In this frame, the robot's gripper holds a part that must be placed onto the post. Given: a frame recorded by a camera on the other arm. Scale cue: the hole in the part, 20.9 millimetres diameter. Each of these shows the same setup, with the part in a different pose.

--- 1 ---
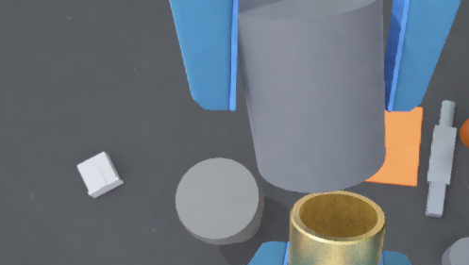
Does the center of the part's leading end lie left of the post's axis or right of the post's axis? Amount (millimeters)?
4.3 mm left

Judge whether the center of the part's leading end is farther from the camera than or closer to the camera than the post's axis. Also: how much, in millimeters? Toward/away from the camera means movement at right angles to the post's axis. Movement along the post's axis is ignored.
0.0 mm

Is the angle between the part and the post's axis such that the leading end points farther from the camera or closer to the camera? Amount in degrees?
2° farther

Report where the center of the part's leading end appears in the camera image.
x=321, y=158

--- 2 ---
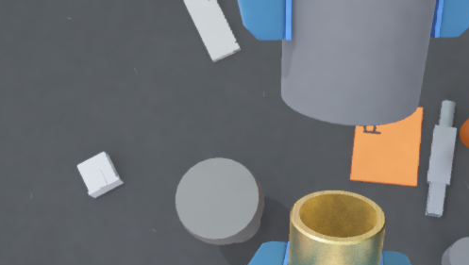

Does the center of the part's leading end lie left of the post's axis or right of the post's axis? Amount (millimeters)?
0.0 mm

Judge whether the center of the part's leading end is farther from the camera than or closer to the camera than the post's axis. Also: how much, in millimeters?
0.0 mm

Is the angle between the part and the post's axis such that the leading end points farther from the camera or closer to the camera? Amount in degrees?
0°

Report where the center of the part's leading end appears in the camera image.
x=349, y=97

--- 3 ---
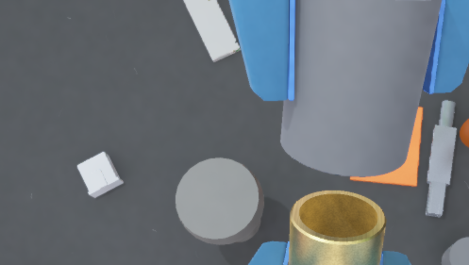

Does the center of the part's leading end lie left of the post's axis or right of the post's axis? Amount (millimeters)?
0.2 mm left

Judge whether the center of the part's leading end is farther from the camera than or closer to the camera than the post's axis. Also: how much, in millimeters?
2.0 mm farther

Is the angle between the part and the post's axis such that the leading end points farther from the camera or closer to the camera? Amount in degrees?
1° closer

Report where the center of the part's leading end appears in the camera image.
x=343, y=146

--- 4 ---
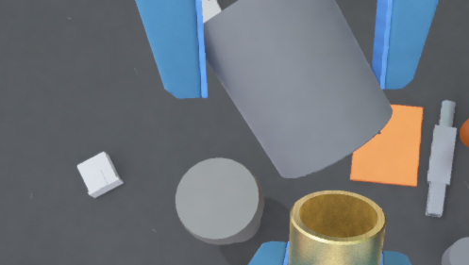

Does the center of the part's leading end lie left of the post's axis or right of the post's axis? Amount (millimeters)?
1.8 mm left

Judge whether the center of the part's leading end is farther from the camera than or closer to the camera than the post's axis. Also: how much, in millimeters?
1.3 mm farther

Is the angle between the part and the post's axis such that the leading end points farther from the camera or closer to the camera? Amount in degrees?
8° closer

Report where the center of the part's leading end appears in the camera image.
x=335, y=141

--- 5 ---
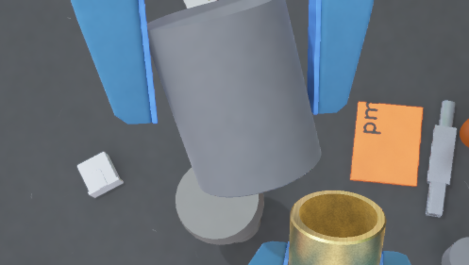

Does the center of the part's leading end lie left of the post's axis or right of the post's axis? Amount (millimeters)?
16.4 mm left

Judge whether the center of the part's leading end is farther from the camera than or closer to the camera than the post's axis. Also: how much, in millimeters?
1.4 mm farther

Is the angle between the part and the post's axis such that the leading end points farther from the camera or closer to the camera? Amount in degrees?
5° closer

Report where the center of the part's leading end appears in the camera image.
x=260, y=167

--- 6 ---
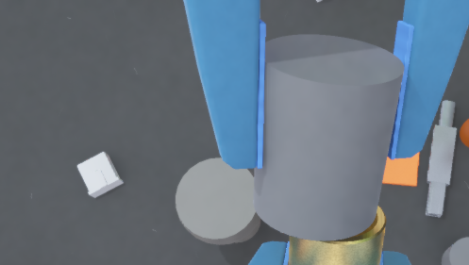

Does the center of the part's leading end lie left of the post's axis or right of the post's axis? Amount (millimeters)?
5.0 mm left

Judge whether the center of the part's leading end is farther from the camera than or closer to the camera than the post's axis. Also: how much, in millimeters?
1.6 mm closer

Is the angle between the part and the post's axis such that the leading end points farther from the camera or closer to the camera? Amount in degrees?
1° farther

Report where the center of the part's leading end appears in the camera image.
x=315, y=204

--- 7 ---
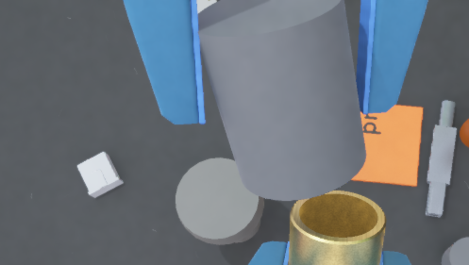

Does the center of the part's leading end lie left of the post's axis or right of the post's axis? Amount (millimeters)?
7.9 mm left

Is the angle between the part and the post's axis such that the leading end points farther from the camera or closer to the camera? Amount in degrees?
5° farther

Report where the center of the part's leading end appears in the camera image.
x=303, y=163

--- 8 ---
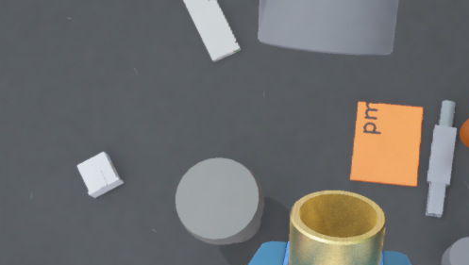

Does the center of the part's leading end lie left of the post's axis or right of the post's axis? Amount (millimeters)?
5.2 mm left

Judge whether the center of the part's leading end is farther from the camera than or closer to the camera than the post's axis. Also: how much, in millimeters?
7.4 mm farther

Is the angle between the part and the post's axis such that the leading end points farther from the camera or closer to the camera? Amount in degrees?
12° closer

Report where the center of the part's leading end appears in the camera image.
x=325, y=46
